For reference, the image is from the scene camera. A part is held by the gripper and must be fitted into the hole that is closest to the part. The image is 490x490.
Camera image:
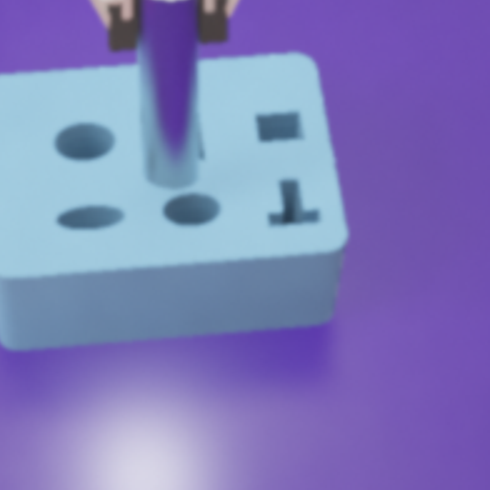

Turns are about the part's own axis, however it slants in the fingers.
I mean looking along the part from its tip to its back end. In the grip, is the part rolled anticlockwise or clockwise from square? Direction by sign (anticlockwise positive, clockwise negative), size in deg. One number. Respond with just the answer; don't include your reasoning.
13.4
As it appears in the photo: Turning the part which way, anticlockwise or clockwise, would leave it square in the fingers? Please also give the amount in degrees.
13.4° anticlockwise
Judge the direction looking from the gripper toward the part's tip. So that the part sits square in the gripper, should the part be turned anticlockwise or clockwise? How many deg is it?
13.4° anticlockwise
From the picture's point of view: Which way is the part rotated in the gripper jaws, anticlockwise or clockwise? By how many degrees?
13.4° clockwise
